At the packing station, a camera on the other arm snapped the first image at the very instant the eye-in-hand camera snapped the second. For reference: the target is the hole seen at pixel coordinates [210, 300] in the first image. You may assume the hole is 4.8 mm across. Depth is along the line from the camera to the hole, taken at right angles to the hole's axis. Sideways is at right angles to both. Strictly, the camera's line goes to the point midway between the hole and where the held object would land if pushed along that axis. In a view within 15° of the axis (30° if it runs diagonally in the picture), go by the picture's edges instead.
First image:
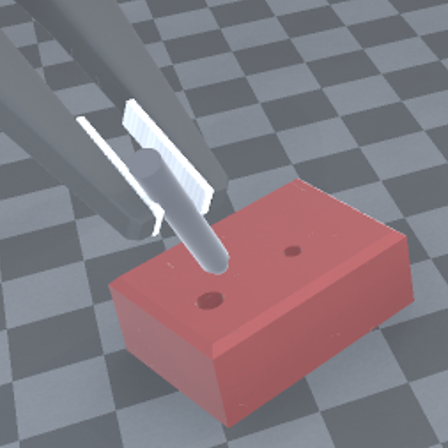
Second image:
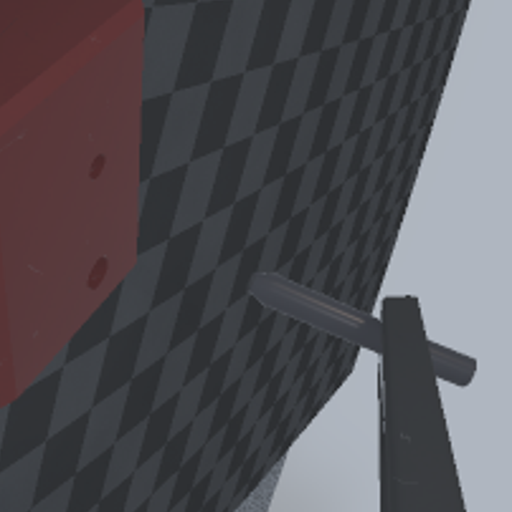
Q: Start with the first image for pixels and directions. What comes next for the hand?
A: Tilt the held round peg's rear end 11.1° right and 27.0° away from the camera, pivoting on its leading end. Shift the held round peg 2.7 mm left and 12.9 mm away from the camera. Then guide it straight in.
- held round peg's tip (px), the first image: (219, 266)
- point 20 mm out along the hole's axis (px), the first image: (188, 204)
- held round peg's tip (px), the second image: (251, 281)
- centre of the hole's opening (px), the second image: (98, 273)
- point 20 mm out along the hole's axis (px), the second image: (239, 336)
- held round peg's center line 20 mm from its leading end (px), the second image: (381, 337)
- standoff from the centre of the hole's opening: 15.8 mm
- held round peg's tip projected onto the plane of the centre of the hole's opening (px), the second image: (148, 237)
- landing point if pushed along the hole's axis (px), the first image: (236, 342)
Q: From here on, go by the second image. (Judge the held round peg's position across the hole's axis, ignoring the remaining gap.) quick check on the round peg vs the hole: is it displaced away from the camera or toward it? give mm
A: away from the camera, 11.0 mm
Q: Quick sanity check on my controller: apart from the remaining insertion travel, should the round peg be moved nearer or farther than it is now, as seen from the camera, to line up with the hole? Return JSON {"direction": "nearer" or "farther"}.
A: {"direction": "nearer"}
